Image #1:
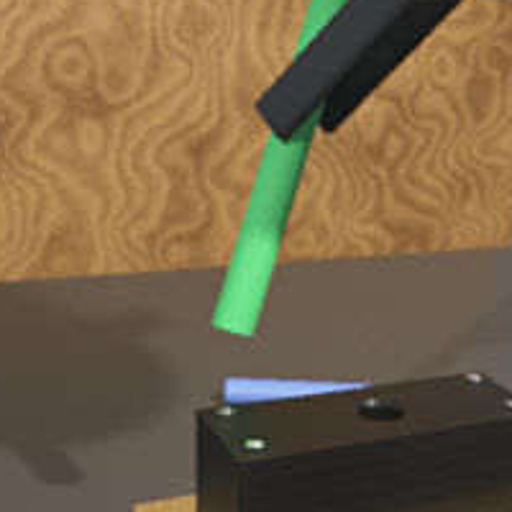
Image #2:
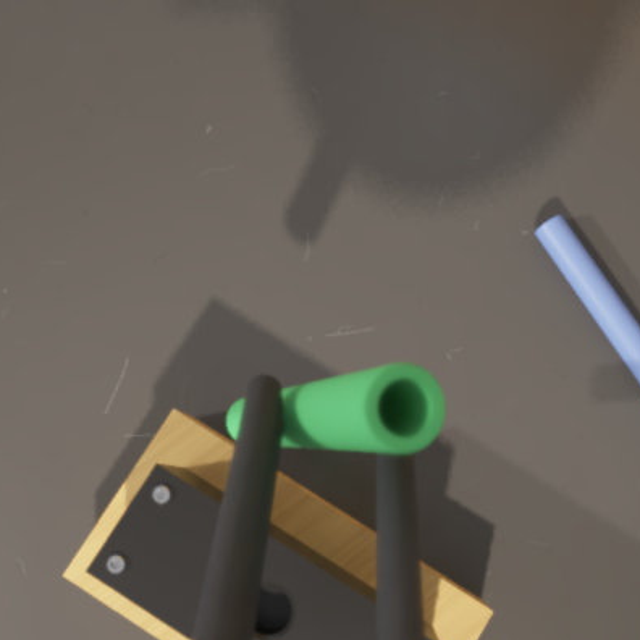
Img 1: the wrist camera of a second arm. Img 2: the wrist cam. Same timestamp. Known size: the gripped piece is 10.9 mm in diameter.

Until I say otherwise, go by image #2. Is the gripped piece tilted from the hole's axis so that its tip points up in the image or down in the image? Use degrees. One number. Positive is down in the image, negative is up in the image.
-4

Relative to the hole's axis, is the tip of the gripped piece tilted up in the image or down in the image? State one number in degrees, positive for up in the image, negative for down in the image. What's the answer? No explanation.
4

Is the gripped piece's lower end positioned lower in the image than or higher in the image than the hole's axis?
Higher

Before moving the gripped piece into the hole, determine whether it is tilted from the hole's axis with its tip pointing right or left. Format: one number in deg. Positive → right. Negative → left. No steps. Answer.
-20

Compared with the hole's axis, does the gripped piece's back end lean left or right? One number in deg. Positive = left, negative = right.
-20

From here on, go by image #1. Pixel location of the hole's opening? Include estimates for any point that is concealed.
(380, 410)

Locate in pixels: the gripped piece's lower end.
(232, 329)

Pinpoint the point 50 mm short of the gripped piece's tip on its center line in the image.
(288, 145)

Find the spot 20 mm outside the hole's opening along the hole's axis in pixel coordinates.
(385, 334)

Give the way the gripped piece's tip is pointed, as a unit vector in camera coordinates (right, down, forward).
[-0.30, 0.95, 0.04]

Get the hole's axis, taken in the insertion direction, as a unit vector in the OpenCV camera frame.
[-0.08, 0.94, 0.32]

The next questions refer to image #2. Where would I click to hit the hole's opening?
(267, 611)

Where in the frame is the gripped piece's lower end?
(250, 420)

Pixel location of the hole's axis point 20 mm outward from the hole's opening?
(254, 625)

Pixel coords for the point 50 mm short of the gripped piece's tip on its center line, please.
(307, 416)

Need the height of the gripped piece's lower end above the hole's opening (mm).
11.9 mm

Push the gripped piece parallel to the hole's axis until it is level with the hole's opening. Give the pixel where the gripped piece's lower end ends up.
(258, 425)

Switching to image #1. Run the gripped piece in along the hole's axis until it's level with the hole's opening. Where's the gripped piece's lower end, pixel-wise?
(231, 371)
